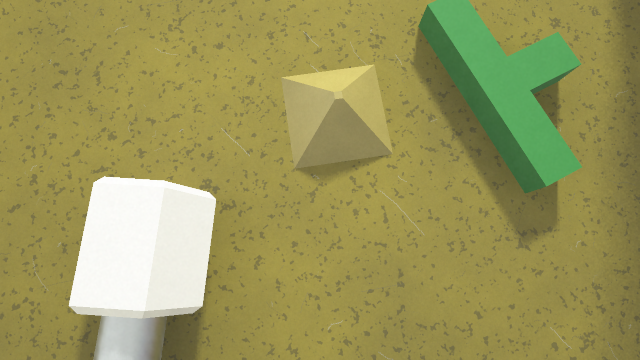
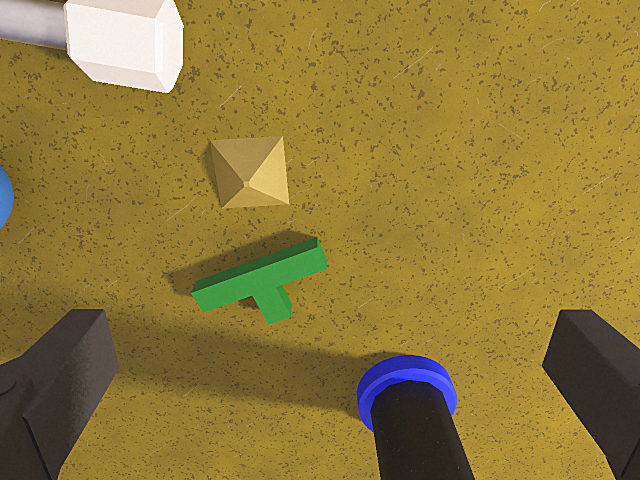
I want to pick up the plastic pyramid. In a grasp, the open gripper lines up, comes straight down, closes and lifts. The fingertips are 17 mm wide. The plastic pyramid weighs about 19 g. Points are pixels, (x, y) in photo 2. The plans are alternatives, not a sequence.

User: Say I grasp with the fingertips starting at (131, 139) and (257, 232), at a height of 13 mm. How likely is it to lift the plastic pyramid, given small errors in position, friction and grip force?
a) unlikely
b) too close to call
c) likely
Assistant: a

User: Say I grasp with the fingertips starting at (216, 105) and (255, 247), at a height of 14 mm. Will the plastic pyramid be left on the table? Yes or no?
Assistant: Yes
